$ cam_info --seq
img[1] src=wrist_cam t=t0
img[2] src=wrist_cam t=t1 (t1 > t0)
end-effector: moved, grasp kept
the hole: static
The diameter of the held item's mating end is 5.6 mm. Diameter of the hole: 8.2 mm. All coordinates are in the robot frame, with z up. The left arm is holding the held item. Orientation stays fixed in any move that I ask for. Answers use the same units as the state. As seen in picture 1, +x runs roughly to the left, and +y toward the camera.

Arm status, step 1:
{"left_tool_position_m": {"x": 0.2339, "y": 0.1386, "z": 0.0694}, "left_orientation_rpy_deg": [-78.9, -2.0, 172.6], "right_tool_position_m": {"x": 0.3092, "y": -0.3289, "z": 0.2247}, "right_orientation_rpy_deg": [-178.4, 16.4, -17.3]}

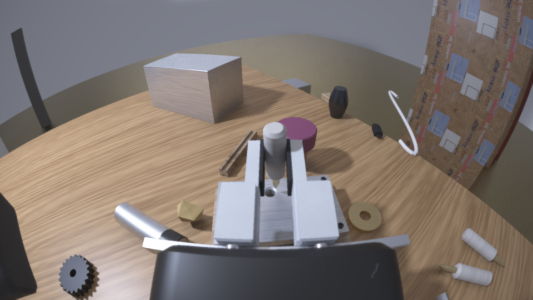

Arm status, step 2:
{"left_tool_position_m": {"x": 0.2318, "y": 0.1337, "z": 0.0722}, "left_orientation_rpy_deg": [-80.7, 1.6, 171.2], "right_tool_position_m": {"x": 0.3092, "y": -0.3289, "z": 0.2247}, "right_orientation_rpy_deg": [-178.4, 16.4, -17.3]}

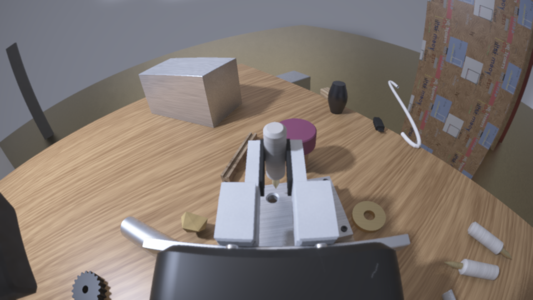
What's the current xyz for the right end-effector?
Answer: {"x": 0.3092, "y": -0.3289, "z": 0.2247}

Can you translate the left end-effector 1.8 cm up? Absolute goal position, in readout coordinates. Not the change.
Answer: {"x": 0.2318, "y": 0.1337, "z": 0.0902}

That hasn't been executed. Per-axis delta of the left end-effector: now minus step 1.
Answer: {"x": -0.0021, "y": -0.0049, "z": 0.0028}
